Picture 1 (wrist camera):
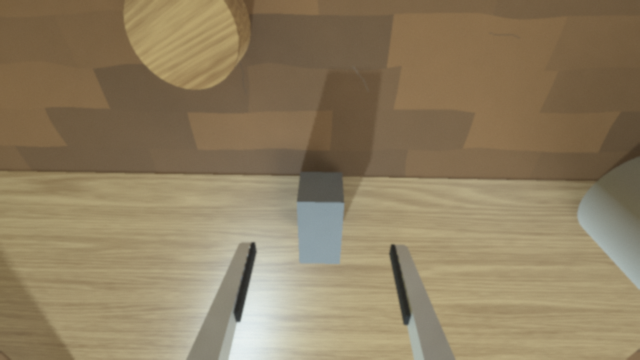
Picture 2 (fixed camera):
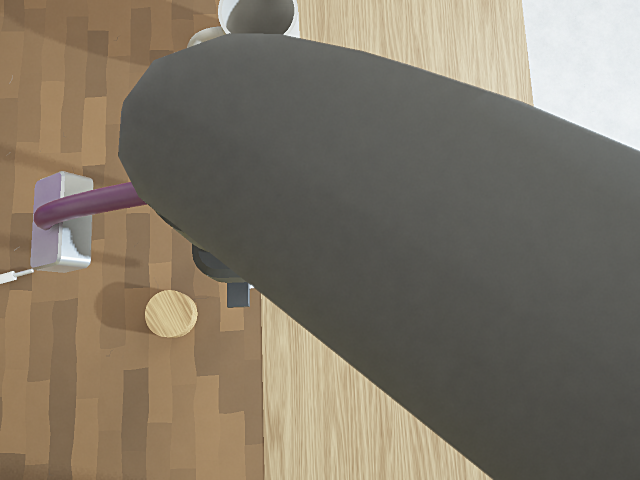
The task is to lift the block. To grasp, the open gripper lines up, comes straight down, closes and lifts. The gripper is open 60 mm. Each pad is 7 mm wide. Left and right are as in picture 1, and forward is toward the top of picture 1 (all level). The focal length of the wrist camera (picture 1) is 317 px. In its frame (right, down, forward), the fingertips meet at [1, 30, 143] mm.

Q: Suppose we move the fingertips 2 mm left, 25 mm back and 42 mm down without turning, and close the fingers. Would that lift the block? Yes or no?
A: Yes
